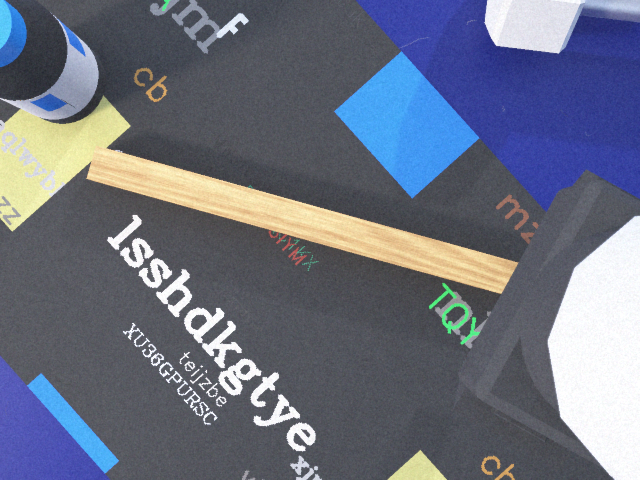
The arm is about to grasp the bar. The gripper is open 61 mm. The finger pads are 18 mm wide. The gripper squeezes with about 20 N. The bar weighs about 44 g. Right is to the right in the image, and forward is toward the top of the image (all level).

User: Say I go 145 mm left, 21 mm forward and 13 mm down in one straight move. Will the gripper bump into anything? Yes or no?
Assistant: No
